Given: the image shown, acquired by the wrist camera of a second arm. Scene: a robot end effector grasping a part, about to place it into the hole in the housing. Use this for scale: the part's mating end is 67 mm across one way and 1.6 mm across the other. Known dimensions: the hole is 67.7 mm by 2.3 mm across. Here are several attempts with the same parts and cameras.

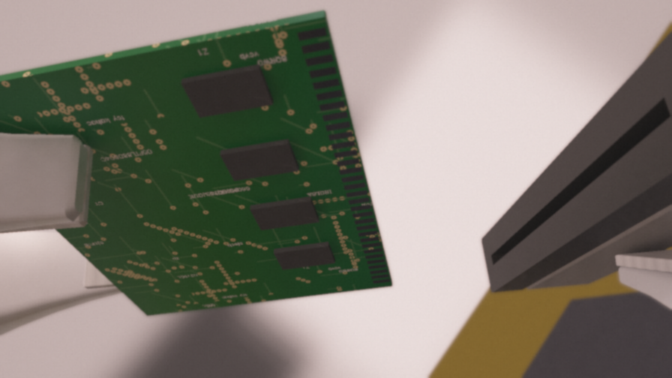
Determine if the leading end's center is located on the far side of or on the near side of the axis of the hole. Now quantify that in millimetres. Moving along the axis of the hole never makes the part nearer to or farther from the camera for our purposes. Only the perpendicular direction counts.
2.7 mm to the far side

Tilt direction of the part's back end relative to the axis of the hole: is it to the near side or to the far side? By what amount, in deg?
10 degrees to the far side

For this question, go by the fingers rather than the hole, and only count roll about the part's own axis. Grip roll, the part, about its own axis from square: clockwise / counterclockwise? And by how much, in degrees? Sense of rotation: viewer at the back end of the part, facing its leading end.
19 degrees counterclockwise

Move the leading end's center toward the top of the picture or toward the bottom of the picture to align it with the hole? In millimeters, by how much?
6.7 mm down
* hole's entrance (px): (548, 211)
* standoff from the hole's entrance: 29.1 mm

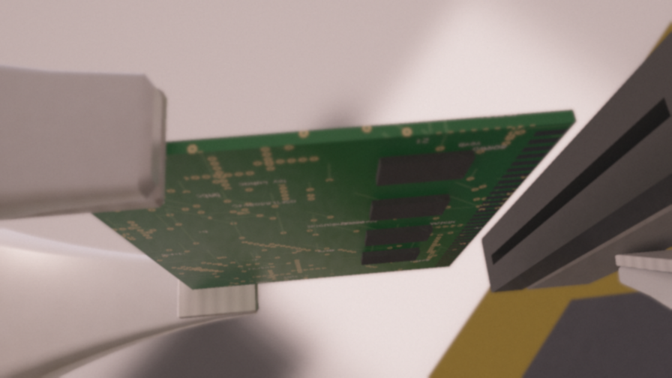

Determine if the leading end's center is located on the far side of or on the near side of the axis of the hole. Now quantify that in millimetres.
0.0 mm

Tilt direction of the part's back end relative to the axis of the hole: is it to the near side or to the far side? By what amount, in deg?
0 degrees

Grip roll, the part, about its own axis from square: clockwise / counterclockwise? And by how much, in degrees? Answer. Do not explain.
0 degrees

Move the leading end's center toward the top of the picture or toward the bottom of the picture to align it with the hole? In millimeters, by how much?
0.0 mm
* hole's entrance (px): (548, 211)
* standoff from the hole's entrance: 9.7 mm

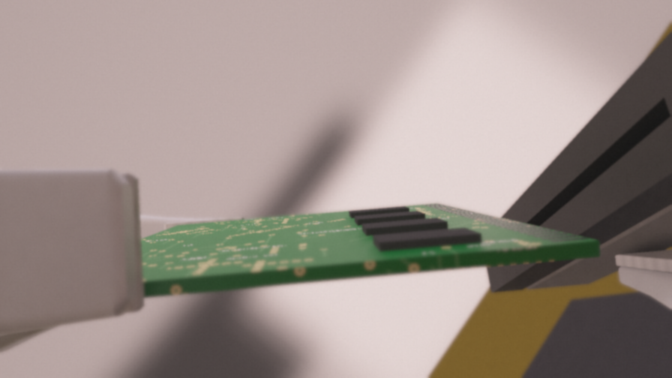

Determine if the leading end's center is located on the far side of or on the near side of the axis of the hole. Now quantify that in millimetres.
3.1 mm to the near side

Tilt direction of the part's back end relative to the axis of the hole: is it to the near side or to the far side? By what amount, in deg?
0 degrees

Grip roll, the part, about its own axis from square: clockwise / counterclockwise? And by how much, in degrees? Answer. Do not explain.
8 degrees clockwise

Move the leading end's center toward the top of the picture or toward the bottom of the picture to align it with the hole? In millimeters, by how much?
0.5 mm up
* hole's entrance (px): (548, 211)
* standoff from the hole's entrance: 11.3 mm

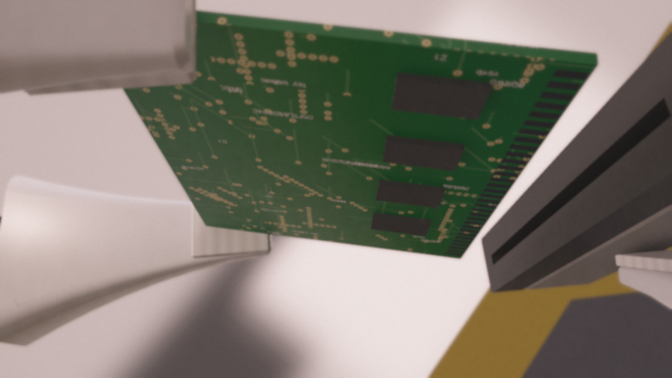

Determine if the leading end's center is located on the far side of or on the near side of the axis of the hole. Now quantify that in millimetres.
1.4 mm to the near side

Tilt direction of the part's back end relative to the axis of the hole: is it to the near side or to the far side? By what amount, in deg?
5 degrees to the far side

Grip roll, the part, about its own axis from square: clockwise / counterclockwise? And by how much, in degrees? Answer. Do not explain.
4 degrees counterclockwise

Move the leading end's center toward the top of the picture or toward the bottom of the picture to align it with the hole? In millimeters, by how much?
3.7 mm down
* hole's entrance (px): (548, 211)
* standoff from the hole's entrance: 7.2 mm

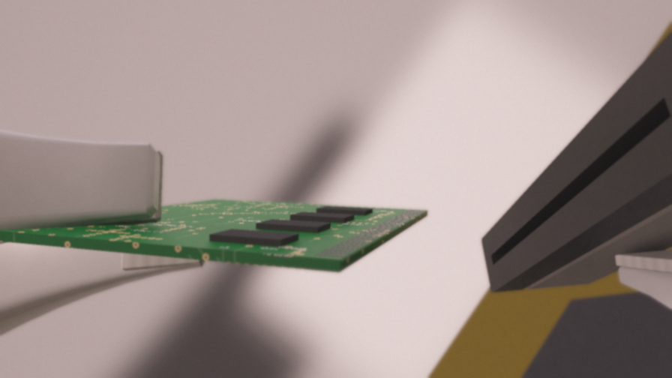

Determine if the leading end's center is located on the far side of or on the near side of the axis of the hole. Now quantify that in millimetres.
6.6 mm to the far side

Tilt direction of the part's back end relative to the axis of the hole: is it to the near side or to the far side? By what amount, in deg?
20 degrees to the far side

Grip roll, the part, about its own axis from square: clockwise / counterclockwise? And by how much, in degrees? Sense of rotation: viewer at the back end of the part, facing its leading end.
26 degrees clockwise

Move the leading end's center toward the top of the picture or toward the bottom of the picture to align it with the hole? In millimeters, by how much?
1.2 mm up
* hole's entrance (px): (548, 211)
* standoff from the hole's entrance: 24.0 mm

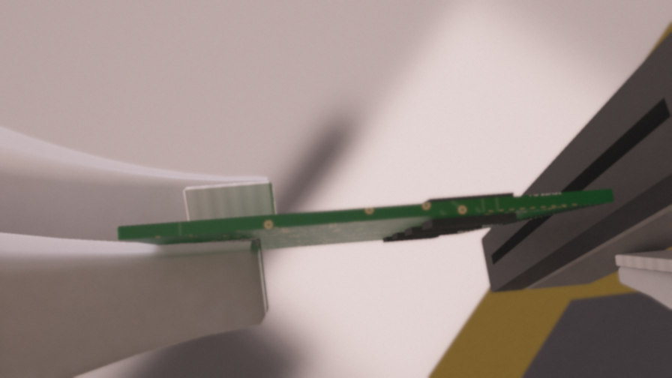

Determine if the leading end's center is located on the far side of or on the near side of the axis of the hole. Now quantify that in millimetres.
7.9 mm to the far side

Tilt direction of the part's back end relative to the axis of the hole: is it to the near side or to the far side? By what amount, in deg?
1 degree to the near side

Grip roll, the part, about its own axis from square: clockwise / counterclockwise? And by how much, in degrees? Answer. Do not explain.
25 degrees counterclockwise

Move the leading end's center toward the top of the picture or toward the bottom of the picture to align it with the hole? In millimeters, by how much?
0.9 mm up
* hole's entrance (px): (548, 211)
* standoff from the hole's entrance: 3.7 mm
